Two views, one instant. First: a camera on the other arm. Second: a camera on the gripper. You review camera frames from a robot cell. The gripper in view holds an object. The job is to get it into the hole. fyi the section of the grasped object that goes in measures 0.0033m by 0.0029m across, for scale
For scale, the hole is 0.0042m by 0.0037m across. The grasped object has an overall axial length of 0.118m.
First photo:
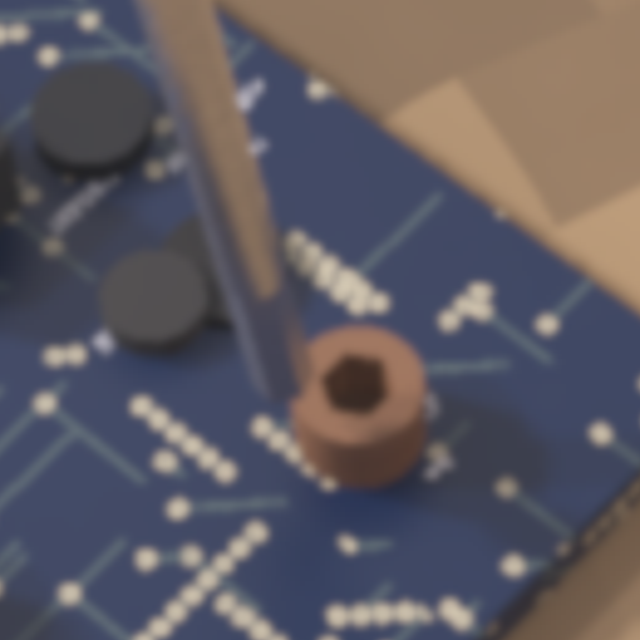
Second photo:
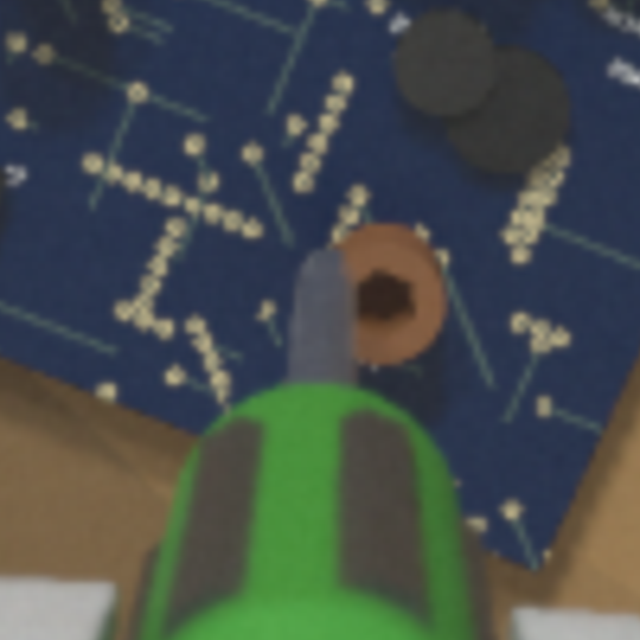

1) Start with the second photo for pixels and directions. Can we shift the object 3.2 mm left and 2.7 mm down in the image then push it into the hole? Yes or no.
No. That move goes the wrong way. Swing the object's rear end 7 degrees down in the image, pivoting on its tip. Roll it 19 degrees clockwise, as seen from its rear end. Move the object 3.2 mm right and 2.7 mm down in the image. Then guide it straight in.
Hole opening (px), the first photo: (357, 384)
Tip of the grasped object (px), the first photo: (285, 381)
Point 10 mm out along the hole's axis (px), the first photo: (350, 286)
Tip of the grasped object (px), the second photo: (326, 275)
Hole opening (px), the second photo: (382, 304)
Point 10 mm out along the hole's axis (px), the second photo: (381, 349)
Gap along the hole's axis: 4.1 mm
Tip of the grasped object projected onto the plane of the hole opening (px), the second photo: (327, 257)
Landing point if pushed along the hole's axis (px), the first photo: (288, 419)
